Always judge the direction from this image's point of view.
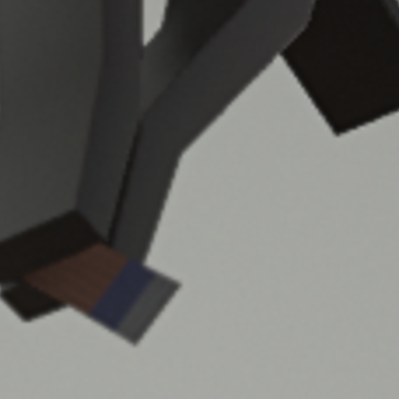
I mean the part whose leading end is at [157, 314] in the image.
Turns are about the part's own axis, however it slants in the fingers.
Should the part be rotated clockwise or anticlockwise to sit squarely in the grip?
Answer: Clockwise
